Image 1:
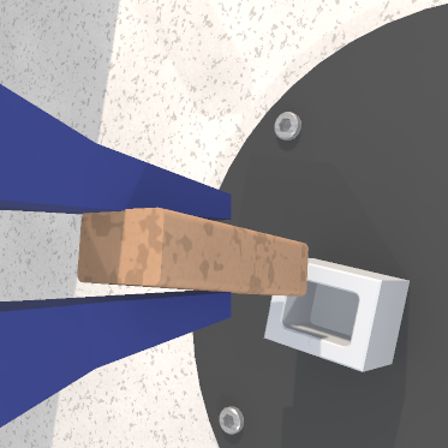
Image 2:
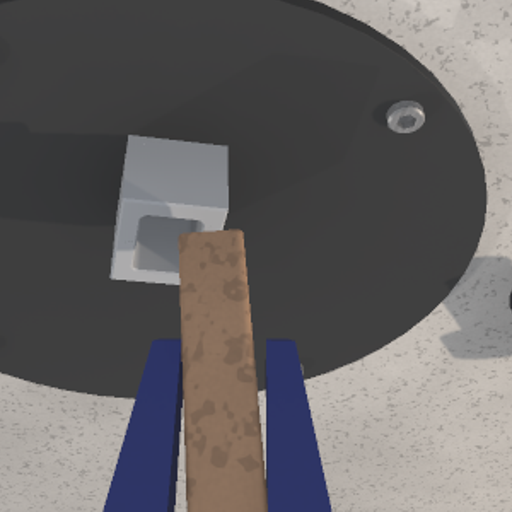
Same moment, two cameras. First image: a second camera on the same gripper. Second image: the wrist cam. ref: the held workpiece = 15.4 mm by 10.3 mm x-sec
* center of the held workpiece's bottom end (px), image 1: (271,269)
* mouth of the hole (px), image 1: (318,311)
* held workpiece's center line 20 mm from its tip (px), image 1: (214,260)
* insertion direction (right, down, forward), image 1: [0.61, 0.04, 0.79]
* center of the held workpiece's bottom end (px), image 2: (212,257)
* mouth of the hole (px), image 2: (166,246)
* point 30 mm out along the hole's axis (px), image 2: (158,409)
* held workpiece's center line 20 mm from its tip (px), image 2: (219,373)
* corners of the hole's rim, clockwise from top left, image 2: (141,215), (203,222), (189,275), (131,270)
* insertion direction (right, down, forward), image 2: [-0.04, -0.69, 0.72]
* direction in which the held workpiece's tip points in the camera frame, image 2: [-0.09, -0.73, 0.68]
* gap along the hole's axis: 7.3 mm
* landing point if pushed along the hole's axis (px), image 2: (212,222)
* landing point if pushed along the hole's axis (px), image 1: (291,269)
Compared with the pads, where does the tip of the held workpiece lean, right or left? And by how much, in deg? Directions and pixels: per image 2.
left, 5.2°
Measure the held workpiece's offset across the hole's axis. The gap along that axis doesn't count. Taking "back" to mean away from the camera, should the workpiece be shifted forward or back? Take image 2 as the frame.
back
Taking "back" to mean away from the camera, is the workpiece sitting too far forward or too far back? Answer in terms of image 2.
too far forward
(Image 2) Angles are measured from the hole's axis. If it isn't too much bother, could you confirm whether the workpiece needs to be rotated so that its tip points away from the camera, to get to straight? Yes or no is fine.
Yes
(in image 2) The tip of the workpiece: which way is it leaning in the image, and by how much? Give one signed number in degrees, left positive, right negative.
3.2°
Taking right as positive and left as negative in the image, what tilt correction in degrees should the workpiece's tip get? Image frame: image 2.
3.2°
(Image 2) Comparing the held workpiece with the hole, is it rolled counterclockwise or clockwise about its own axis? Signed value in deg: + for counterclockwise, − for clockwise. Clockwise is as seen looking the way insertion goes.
11.4
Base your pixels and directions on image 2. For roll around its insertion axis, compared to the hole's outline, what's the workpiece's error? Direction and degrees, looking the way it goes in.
Counterclockwise 11.4°
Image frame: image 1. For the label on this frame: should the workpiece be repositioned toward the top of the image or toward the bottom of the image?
Bottom
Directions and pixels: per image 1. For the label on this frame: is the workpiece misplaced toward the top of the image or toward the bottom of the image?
Top
